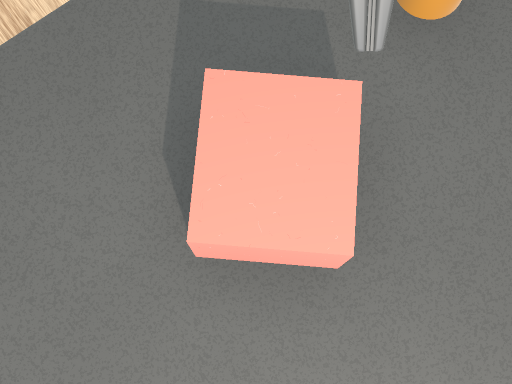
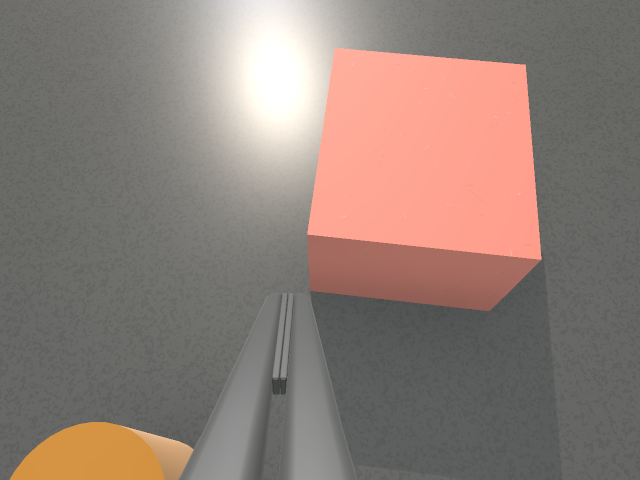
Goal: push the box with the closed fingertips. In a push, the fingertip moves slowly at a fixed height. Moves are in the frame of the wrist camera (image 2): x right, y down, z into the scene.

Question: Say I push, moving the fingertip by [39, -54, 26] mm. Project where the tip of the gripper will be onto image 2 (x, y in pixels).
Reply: [398, 144]

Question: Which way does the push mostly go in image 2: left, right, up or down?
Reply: up

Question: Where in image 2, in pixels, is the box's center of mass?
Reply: [413, 182]

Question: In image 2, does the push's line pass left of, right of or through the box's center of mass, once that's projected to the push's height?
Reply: Left of it

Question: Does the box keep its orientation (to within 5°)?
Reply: No
